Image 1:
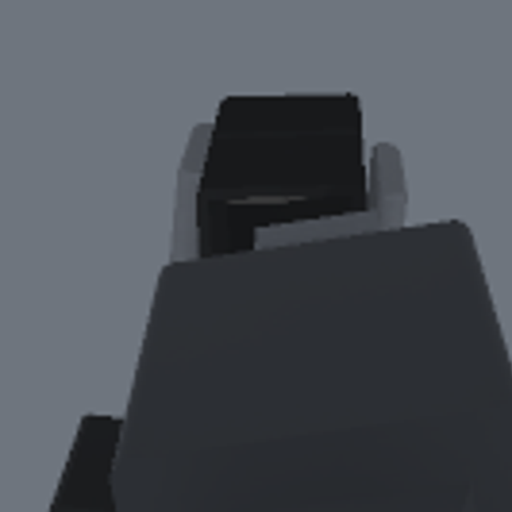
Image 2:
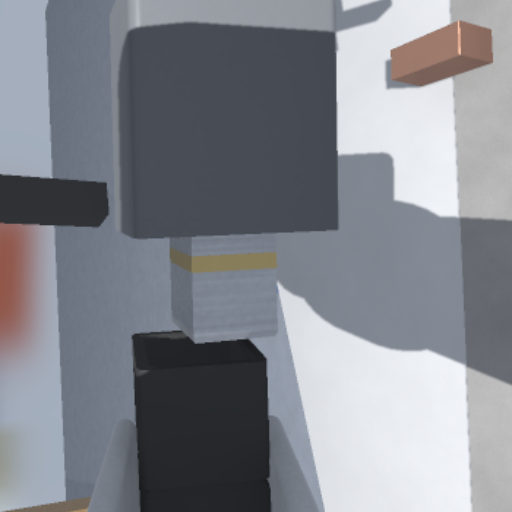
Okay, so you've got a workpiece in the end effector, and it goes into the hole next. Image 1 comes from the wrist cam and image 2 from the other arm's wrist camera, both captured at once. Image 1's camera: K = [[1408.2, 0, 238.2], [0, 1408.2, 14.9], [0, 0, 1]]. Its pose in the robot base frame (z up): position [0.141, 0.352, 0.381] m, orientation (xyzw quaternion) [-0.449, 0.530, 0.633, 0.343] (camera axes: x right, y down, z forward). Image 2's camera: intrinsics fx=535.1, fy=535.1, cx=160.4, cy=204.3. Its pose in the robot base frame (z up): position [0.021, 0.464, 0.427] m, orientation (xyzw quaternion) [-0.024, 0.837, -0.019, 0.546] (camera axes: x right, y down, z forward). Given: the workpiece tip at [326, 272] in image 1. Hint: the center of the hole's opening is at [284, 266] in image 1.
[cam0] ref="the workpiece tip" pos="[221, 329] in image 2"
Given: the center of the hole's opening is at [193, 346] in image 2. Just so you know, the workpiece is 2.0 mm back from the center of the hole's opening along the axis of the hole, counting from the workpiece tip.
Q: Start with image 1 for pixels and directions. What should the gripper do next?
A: Turn the workpiece 7° clockwise, as seen from its back end. Move the workpiece 4 mm left. Then guide it straight in.
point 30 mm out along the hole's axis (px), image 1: [272, 424]
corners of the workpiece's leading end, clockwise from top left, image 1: [260, 228], [373, 210], [391, 315], [279, 332]
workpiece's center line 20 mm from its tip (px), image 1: [329, 370]
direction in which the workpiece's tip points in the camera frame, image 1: [0.04, -0.23, 0.97]
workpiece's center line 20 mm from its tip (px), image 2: [218, 188]
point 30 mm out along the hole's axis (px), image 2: [184, 132]
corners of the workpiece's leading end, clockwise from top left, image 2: [174, 323], [244, 317], [274, 336], [195, 343]
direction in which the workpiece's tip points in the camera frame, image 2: [0.02, 1.00, 0.03]
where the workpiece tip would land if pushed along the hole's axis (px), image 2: [222, 343]
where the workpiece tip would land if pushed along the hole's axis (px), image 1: [326, 263]
